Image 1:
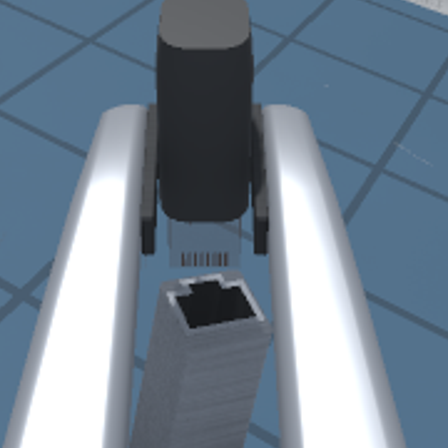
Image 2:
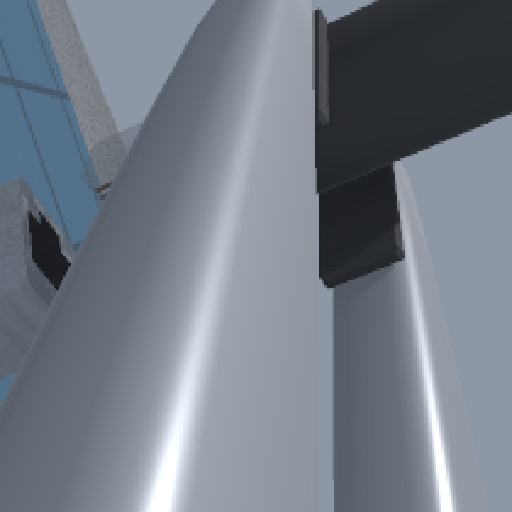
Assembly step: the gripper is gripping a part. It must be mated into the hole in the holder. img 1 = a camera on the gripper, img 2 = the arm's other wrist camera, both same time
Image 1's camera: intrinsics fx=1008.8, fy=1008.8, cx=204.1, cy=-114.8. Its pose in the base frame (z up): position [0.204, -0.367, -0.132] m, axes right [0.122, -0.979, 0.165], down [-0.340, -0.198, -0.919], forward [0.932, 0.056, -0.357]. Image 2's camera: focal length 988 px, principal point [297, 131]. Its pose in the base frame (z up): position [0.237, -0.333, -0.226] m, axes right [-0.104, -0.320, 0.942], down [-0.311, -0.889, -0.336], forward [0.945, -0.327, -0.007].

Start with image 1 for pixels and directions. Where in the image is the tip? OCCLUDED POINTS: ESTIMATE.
[204, 251]
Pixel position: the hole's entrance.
[215, 306]
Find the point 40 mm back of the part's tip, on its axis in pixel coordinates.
[204, 70]
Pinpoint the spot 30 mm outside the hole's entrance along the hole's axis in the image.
[248, 159]
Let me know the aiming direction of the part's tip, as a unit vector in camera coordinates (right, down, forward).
[0.00, 0.85, 0.52]
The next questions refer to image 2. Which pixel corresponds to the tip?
[114, 200]
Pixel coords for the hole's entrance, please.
[53, 263]
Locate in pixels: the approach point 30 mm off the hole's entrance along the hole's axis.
[311, 171]
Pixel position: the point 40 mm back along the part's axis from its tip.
[449, 52]
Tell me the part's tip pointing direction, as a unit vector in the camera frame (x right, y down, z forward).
[-0.89, 0.39, 0.24]
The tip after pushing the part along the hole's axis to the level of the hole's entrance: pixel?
[43, 225]
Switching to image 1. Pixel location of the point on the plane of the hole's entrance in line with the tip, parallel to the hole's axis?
[196, 290]
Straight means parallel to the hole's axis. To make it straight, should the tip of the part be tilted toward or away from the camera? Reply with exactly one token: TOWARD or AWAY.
TOWARD
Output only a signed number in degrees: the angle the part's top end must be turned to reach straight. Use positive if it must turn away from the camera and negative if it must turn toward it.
12
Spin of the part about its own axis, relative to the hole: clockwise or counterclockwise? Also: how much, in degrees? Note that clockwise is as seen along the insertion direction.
Clockwise, 22 degrees
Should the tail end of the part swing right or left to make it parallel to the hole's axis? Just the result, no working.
Right
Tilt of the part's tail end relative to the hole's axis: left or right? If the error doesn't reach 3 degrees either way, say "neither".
Left
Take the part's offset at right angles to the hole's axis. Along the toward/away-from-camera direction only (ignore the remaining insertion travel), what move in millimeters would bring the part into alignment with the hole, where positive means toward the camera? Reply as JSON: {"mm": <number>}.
{"mm": 2.5}
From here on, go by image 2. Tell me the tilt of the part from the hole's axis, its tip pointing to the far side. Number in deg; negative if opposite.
14
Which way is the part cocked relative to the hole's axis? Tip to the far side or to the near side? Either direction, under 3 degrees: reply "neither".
Far side
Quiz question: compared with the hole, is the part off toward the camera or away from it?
Away from it
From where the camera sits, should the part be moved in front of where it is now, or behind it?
in front
